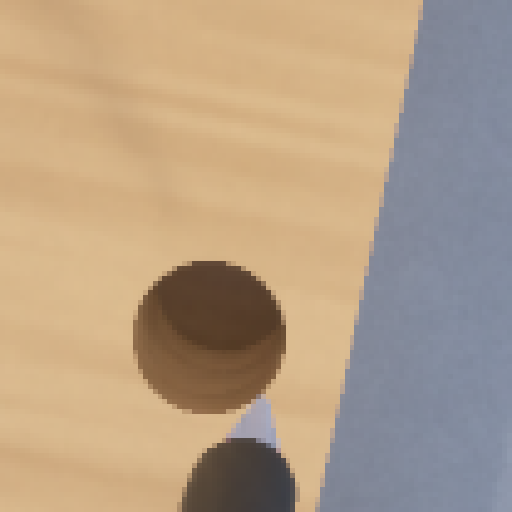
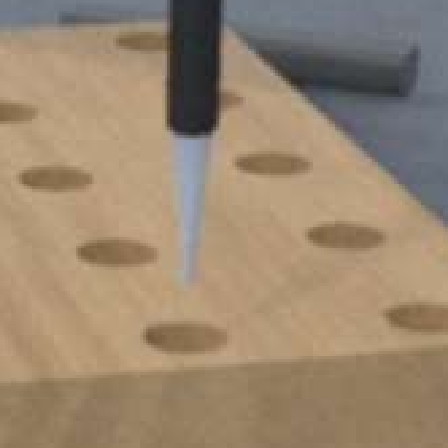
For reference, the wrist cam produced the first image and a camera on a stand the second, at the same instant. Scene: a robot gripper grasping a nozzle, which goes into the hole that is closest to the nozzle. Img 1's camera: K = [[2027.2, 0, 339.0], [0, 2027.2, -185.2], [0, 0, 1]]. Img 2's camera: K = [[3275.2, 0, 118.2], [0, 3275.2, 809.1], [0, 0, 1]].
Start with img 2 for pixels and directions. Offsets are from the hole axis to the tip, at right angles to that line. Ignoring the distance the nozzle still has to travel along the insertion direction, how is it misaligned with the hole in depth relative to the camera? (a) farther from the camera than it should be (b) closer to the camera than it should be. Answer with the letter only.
b
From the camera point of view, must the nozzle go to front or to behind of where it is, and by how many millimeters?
To behind, 5.5 mm
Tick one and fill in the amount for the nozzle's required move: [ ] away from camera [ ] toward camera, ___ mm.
Away from camera, 5.5 mm
